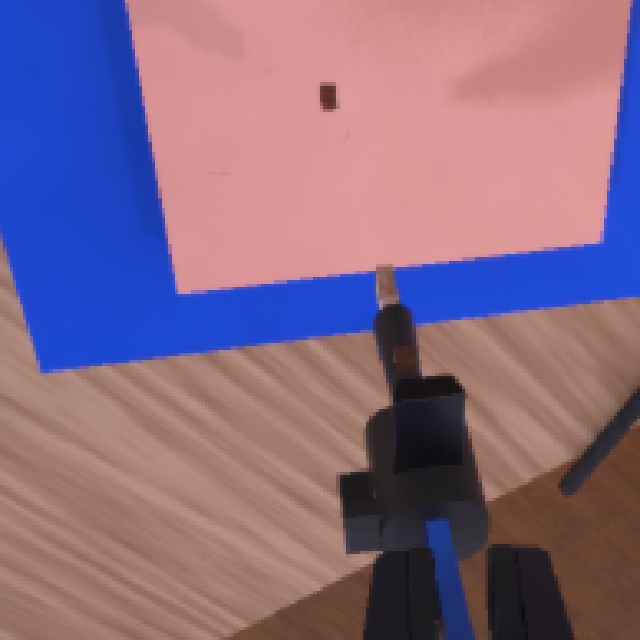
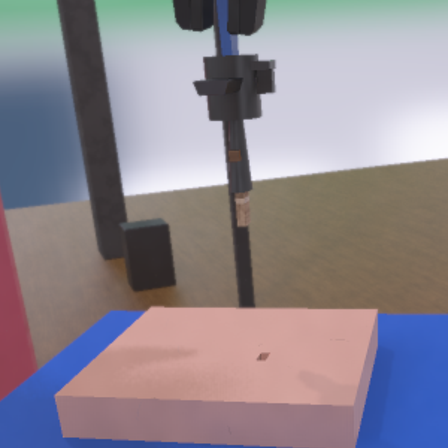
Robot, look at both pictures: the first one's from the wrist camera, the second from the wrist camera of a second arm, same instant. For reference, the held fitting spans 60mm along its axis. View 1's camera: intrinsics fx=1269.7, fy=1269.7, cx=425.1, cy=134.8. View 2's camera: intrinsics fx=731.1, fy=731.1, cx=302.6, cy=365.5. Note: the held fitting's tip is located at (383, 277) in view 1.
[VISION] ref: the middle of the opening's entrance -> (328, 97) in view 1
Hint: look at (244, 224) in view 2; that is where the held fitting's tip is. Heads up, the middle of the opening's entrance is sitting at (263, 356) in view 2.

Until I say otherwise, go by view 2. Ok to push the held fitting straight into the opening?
Not yet. Move the held fitting 1.6 mm right and 4.0 mm closer to the camera. Then slide it straight in.
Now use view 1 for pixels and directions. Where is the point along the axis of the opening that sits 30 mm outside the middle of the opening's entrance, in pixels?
(361, 274)
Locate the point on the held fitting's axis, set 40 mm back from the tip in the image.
(454, 625)
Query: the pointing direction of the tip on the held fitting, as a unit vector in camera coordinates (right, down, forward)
[-0.17, -0.64, 0.75]
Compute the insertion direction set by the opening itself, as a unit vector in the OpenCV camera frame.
[-0.17, -0.63, 0.76]
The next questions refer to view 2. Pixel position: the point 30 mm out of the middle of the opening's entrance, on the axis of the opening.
(251, 215)
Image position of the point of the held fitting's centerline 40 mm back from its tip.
(226, 4)
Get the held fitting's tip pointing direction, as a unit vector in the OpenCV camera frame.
[0.05, 0.92, 0.39]
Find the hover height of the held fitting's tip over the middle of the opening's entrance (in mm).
27.5 mm
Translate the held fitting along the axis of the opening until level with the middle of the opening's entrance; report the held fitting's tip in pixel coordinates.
(254, 349)
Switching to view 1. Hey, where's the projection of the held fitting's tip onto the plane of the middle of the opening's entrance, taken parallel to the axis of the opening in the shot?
(351, 117)
